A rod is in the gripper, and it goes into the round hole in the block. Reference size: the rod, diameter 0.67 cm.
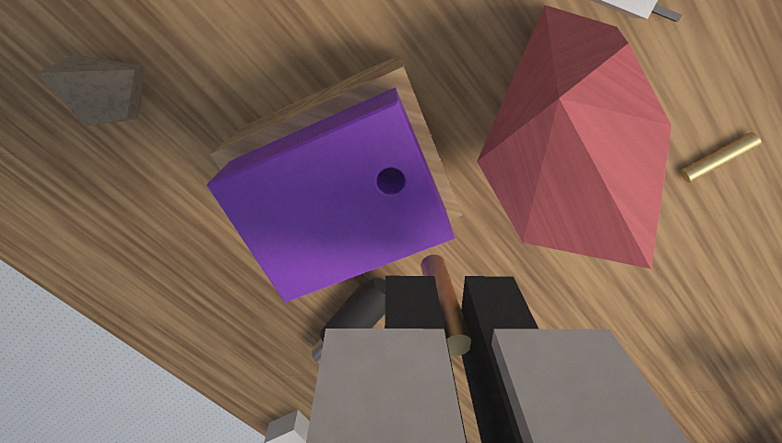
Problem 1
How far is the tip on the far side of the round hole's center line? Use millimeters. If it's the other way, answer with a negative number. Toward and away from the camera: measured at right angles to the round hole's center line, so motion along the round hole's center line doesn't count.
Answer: 19
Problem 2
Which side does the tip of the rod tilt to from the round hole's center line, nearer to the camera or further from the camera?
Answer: Nearer
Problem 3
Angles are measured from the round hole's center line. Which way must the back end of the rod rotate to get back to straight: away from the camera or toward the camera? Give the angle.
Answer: Toward the camera, 6°
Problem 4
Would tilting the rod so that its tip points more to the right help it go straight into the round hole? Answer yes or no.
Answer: yes
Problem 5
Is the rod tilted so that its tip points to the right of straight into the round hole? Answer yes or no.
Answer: no
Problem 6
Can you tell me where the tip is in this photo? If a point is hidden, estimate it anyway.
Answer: (432, 264)
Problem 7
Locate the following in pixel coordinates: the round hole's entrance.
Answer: (390, 181)
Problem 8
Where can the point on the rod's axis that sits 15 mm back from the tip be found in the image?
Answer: (443, 301)
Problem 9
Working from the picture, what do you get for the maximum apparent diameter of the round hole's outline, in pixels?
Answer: 29 px
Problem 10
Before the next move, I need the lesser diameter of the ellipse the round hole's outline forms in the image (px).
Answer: 27 px
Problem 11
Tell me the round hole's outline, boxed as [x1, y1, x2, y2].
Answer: [376, 168, 405, 195]
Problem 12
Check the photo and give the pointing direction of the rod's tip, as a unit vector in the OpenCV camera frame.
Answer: [-0.10, -0.52, 0.85]
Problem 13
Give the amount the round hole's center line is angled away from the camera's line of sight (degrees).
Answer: 21 deg
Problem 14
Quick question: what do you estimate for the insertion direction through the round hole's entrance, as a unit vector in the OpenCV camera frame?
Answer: [-0.02, -0.44, 0.90]
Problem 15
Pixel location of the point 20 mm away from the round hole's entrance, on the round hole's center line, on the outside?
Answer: (392, 210)
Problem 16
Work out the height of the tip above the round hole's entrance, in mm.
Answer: 17 mm
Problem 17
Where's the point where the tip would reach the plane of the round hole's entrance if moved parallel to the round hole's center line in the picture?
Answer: (426, 235)
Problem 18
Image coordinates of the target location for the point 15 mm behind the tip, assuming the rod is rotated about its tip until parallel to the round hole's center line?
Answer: (439, 297)
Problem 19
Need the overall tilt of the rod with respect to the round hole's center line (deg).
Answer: 7 deg
